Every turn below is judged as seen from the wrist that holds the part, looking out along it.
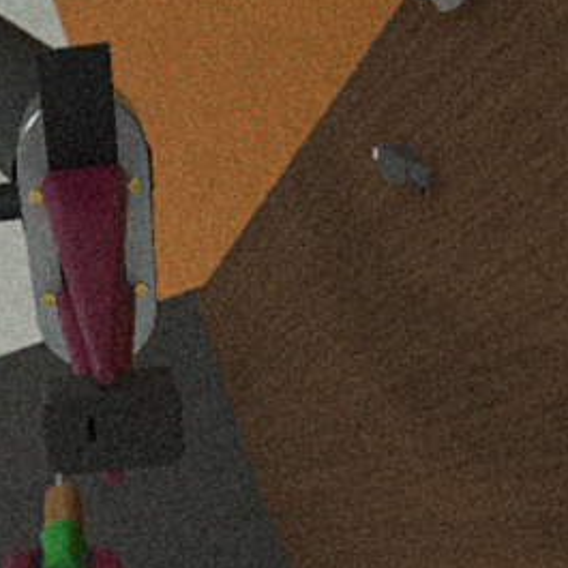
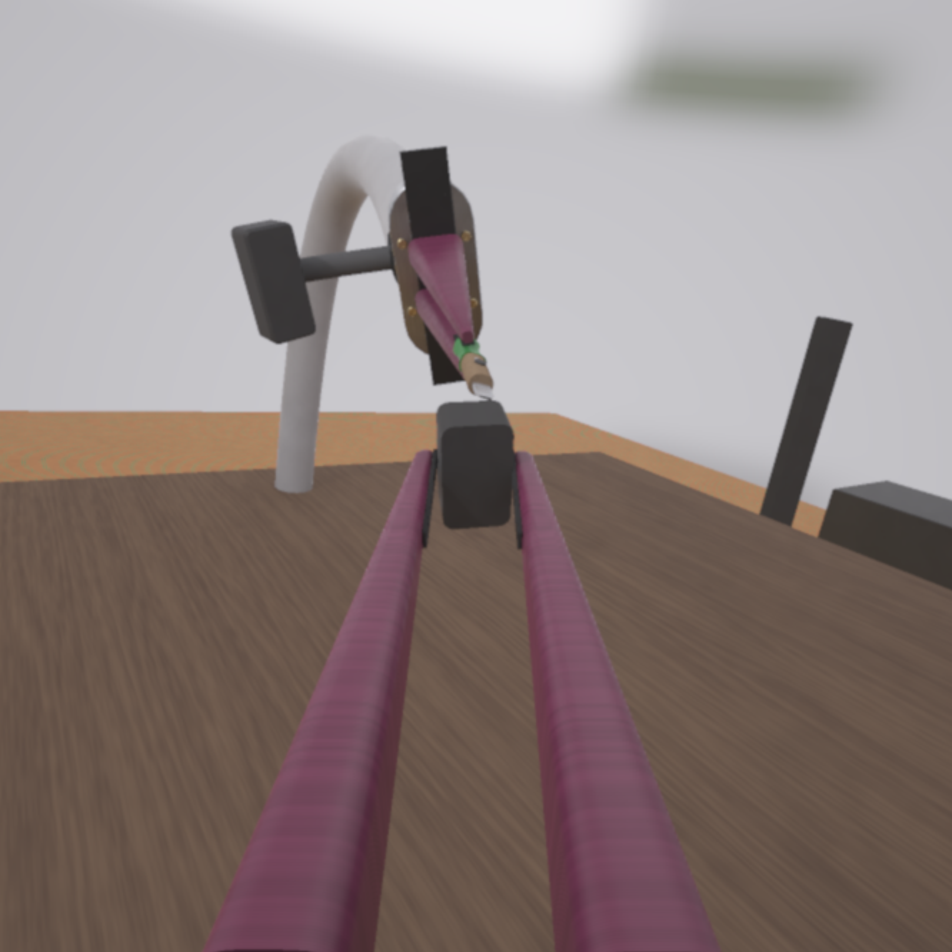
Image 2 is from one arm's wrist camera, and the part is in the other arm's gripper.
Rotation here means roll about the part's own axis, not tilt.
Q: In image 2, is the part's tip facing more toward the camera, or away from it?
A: Toward
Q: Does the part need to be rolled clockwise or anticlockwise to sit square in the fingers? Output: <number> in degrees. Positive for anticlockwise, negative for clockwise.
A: -25
